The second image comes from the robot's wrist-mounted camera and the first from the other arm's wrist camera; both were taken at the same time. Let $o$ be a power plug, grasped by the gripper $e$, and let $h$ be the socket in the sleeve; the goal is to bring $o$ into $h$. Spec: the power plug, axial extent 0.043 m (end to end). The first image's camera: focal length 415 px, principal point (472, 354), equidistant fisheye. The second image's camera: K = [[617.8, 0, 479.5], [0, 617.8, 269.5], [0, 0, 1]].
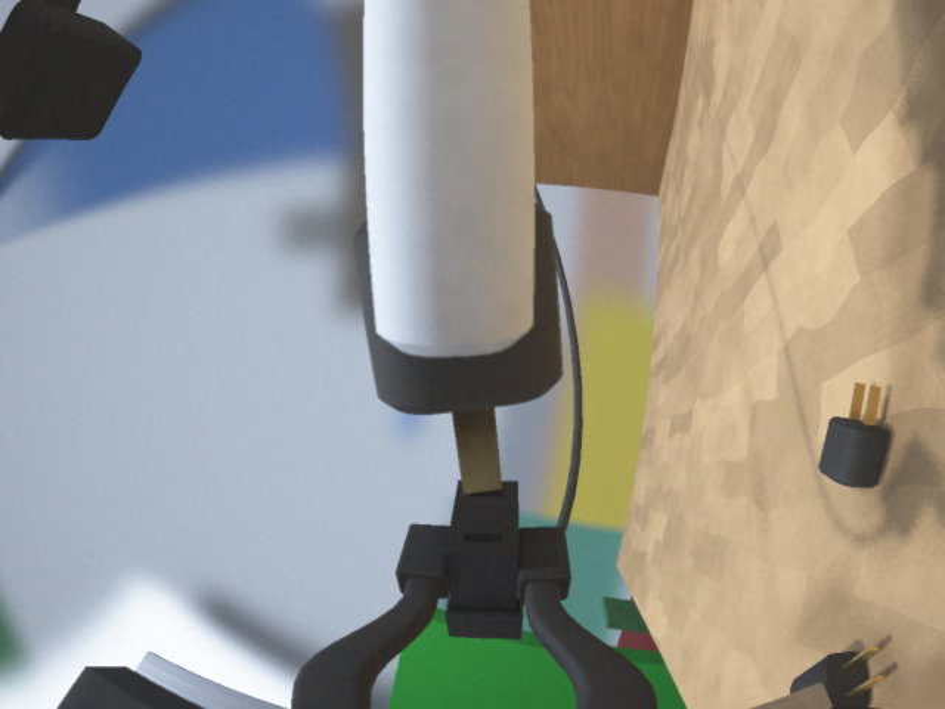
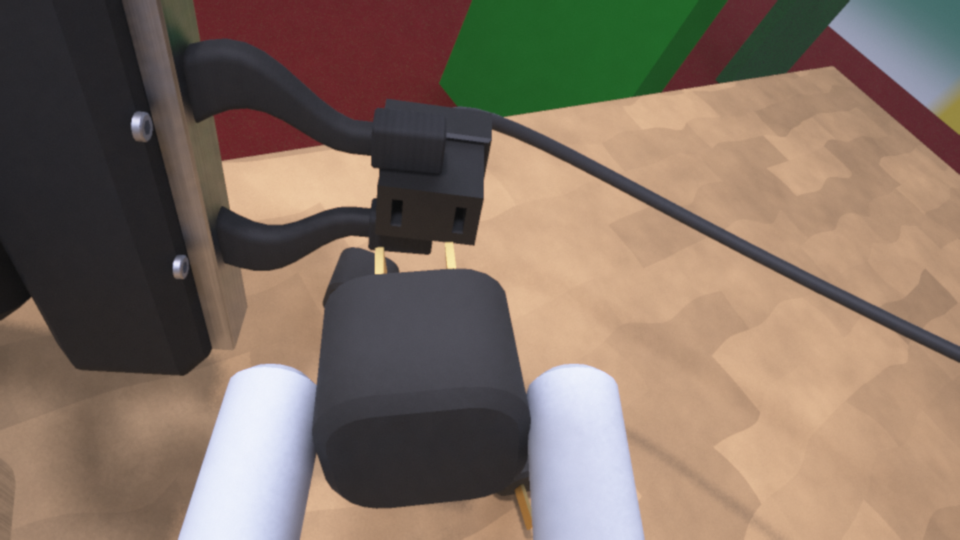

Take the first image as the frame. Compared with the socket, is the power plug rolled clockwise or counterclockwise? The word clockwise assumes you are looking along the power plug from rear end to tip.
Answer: counterclockwise
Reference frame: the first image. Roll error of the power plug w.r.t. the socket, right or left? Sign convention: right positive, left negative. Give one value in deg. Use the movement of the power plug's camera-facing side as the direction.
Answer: 8.6
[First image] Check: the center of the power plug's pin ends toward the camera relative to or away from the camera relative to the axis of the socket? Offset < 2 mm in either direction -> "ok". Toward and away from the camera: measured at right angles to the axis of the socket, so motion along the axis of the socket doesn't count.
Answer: ok
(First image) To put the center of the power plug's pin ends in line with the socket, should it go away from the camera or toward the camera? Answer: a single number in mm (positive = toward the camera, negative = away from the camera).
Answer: -1.6
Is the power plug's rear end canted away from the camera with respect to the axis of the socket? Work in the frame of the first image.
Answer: yes
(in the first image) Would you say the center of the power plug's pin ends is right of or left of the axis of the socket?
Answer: left
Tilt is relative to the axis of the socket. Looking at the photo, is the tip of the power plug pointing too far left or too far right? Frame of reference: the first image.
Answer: It's pointing too far right.
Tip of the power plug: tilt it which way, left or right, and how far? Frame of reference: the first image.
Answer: 3.6° to the left
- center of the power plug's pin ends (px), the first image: (479, 470)
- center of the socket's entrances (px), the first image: (485, 514)
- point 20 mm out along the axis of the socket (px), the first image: (482, 429)
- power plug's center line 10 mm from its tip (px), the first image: (473, 419)
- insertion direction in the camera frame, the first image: [0.04, 0.93, 0.38]
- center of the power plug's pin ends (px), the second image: (415, 256)
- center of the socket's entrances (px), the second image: (428, 216)
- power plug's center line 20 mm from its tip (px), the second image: (419, 336)
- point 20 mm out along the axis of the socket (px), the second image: (420, 289)
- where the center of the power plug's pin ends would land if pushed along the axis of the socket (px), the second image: (420, 213)
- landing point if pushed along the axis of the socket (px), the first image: (481, 519)
